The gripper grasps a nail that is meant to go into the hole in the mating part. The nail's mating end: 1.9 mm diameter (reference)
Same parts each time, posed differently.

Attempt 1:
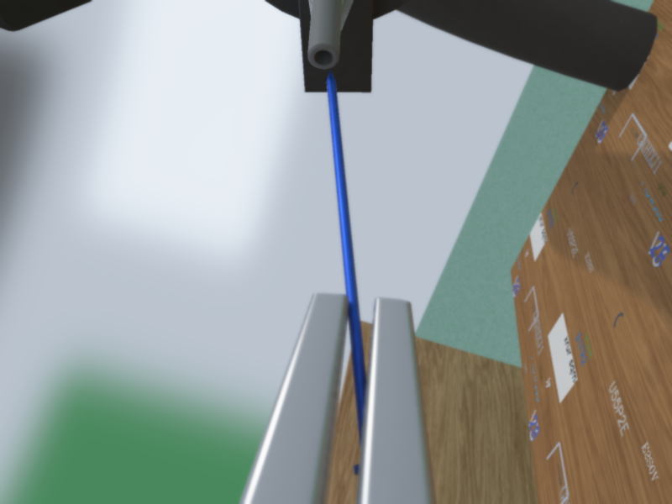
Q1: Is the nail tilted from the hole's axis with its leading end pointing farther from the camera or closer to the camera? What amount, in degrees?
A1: 2° closer
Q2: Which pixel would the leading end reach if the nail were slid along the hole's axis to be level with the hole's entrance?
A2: [330, 70]
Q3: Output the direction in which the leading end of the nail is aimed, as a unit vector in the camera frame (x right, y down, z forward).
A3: [-0.08, -0.87, 0.49]

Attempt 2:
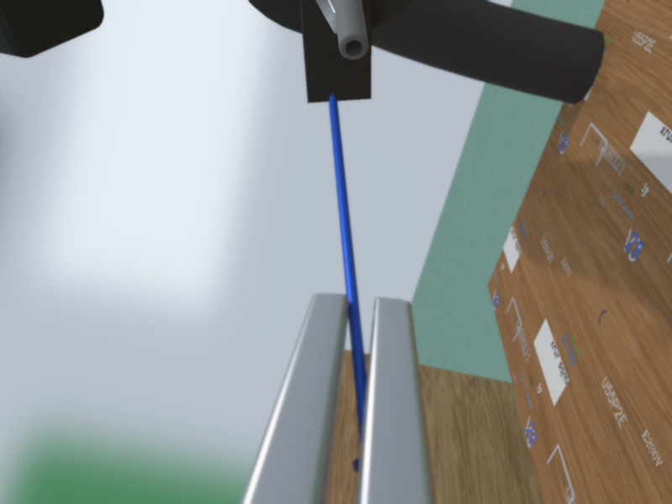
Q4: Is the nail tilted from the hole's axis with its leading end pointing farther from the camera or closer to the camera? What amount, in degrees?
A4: 0°
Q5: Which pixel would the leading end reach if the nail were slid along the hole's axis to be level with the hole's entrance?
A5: [329, 68]
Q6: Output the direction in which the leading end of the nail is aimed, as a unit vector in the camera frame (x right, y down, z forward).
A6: [-0.07, -0.81, 0.58]

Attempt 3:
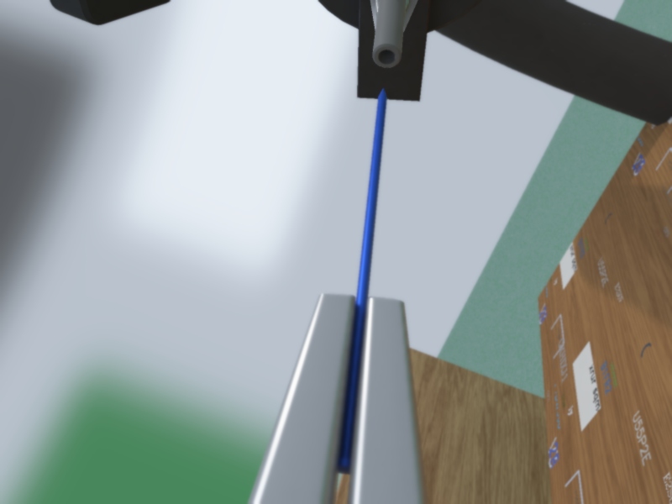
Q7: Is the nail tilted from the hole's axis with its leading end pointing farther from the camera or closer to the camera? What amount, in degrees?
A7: 0°
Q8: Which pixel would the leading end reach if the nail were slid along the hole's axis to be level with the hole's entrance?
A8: [386, 57]
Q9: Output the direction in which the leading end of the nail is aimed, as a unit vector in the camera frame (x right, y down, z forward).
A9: [0.11, -0.82, 0.56]

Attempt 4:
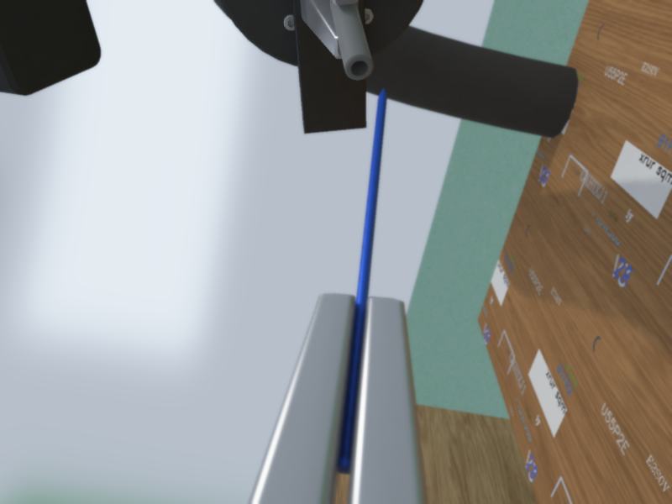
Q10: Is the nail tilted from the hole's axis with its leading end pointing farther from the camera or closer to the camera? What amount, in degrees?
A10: 2° closer
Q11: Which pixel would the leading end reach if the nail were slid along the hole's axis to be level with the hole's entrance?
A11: [376, 66]
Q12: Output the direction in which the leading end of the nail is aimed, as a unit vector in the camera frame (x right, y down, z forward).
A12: [0.11, -0.82, 0.56]
